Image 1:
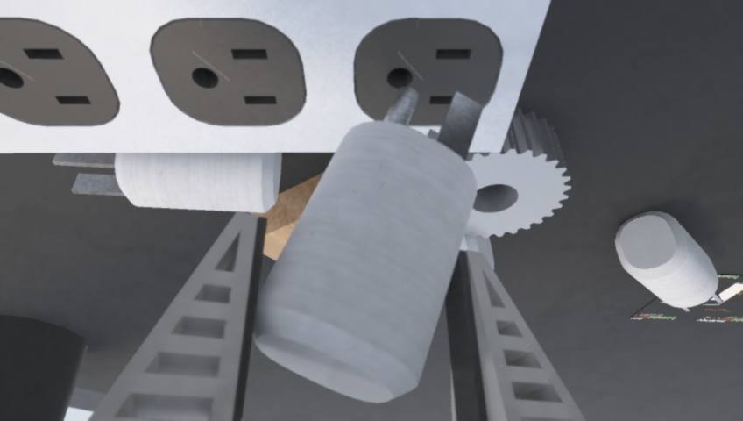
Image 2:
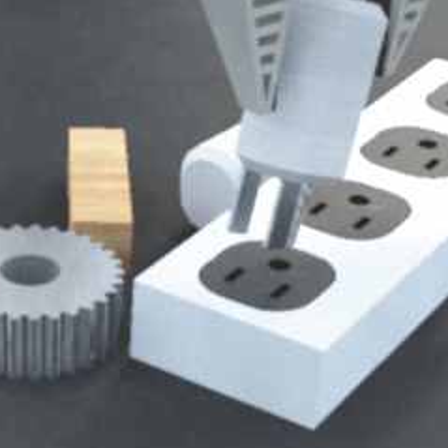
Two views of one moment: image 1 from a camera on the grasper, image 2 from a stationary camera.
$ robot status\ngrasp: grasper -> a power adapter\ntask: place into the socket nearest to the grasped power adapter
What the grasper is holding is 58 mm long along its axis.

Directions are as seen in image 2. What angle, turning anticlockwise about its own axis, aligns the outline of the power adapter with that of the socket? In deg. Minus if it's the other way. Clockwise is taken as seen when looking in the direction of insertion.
+19

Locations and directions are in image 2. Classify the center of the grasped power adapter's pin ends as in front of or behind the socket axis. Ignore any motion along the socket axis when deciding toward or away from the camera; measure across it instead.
in front

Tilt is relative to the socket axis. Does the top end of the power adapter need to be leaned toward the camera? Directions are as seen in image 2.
Yes

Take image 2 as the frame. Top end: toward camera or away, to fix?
toward

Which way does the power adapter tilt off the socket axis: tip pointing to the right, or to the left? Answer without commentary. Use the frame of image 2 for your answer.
left

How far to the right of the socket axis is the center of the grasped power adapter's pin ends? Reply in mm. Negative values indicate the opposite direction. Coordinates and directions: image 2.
0

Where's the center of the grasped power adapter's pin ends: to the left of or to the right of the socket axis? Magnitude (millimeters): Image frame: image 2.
0 mm

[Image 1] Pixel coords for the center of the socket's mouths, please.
[426, 78]

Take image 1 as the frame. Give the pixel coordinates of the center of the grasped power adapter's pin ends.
[433, 107]

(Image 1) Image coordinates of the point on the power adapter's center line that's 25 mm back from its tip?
[395, 197]

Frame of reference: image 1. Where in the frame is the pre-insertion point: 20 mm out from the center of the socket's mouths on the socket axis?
[433, 144]

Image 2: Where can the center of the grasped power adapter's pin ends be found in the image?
[269, 242]

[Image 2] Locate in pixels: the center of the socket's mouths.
[267, 274]

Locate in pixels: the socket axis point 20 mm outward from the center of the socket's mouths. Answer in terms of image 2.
[275, 200]

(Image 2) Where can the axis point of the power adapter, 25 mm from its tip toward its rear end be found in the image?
[296, 138]

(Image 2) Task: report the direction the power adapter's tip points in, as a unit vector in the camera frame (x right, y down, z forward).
[-0.22, 0.93, 0.29]

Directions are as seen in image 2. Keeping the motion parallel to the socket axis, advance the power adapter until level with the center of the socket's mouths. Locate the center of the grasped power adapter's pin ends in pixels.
[265, 275]

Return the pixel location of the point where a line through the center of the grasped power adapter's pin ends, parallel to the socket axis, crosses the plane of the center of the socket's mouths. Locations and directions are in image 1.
[430, 78]

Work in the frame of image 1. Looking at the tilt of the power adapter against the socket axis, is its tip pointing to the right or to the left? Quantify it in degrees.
21° right
